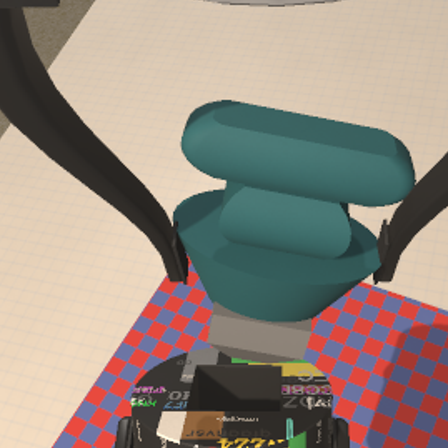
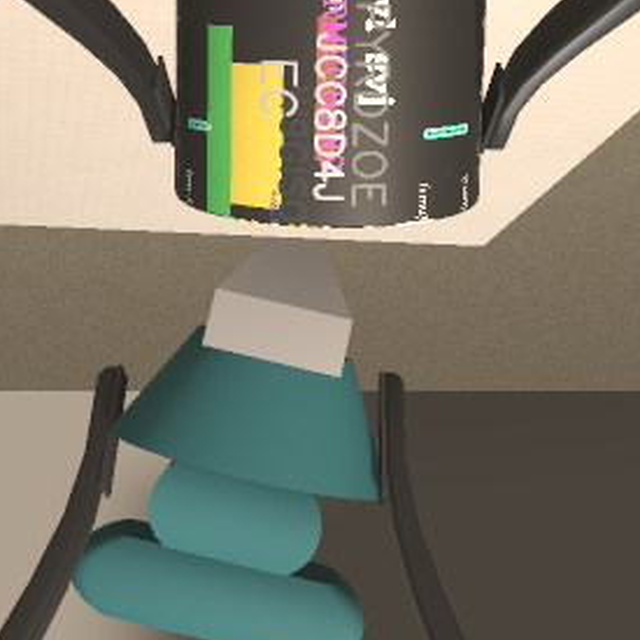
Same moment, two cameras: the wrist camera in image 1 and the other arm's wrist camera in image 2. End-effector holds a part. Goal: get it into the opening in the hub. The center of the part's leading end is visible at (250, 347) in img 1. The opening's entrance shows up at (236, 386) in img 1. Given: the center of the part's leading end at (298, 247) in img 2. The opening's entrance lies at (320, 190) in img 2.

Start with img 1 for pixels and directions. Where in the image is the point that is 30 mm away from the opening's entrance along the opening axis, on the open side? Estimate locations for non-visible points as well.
(234, 297)

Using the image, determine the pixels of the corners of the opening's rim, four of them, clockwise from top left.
(197, 365), (280, 365), (281, 410), (186, 409)

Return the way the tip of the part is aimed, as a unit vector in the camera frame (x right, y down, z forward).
[-0.17, 0.78, 0.60]

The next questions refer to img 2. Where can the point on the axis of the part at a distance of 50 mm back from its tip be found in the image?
(241, 491)

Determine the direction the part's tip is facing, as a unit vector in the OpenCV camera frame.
[0.22, -0.95, 0.20]

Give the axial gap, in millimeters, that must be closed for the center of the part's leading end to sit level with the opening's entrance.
13 mm

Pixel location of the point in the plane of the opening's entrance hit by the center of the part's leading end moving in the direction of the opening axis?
(299, 188)

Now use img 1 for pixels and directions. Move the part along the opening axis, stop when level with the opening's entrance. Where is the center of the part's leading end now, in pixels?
(251, 383)

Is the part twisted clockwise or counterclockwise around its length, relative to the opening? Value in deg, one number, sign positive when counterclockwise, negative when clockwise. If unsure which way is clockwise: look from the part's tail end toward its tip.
0

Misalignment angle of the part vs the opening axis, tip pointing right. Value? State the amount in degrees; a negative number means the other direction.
-11

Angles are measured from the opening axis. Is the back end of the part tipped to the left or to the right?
right

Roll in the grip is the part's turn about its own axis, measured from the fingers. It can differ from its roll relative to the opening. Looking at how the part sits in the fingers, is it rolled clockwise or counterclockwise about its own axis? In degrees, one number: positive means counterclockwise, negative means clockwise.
-2

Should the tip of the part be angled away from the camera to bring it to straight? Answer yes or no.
no

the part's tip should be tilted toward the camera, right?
yes

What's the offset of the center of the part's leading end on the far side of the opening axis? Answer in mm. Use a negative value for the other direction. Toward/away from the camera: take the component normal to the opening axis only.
1

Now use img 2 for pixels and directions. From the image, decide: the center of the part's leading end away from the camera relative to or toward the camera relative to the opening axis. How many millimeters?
Away, 2 mm
